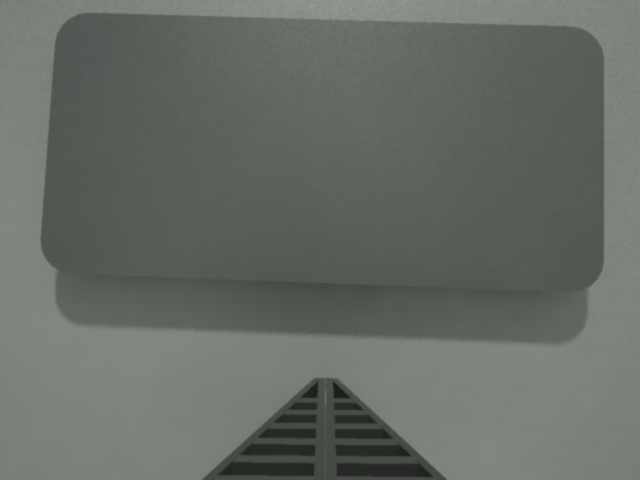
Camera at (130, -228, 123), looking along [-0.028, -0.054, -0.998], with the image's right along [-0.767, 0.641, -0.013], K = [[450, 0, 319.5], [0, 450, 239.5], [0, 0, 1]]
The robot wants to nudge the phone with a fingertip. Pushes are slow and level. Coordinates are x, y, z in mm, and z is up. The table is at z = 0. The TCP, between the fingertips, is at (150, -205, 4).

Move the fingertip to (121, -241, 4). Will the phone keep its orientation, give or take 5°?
Yes.

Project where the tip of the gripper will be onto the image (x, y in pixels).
(322, 208)

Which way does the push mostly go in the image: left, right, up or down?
up

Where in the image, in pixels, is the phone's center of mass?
(323, 153)
